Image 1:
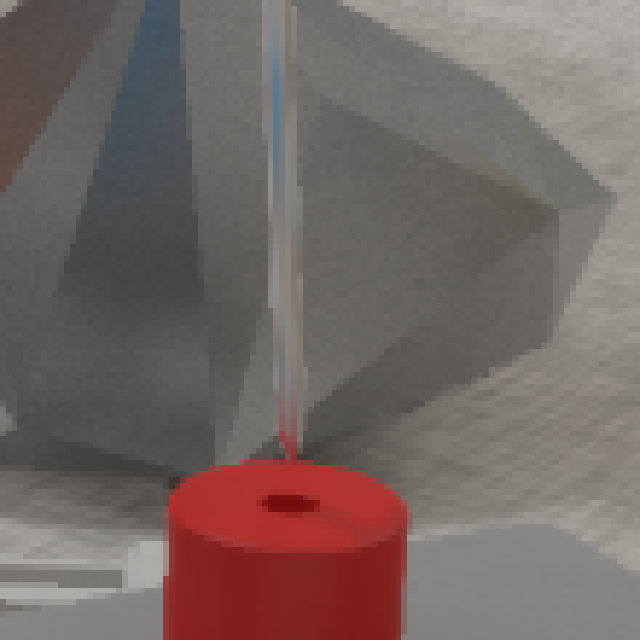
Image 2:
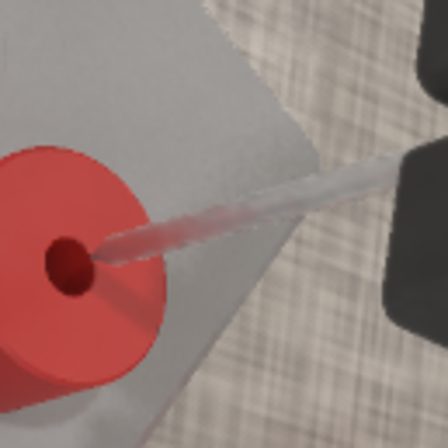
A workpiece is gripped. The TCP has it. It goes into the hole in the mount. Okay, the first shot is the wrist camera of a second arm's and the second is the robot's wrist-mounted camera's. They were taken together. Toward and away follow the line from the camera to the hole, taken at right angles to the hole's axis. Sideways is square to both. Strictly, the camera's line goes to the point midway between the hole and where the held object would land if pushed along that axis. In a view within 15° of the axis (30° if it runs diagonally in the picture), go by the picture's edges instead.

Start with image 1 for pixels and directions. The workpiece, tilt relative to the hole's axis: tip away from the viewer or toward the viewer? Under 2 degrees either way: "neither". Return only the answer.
away

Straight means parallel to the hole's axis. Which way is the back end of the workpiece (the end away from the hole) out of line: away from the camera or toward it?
Toward it

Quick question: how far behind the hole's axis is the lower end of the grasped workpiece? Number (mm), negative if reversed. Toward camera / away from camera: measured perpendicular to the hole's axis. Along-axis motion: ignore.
0.1
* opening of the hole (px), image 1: x=289, y=502
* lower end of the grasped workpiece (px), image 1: x=292, y=465
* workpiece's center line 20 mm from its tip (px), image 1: x=283, y=204
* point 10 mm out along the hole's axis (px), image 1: x=295, y=372
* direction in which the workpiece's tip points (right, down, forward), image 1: [0.03, 0.95, 0.31]
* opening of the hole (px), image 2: x=71, y=266
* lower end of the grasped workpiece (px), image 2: x=92, y=257
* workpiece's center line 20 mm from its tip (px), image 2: x=242, y=214
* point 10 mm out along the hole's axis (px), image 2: x=146, y=238
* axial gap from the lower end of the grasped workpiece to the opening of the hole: 2.8 mm
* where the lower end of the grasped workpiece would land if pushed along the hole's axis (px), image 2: x=71, y=264
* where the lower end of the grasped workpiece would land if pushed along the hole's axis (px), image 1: x=290, y=502
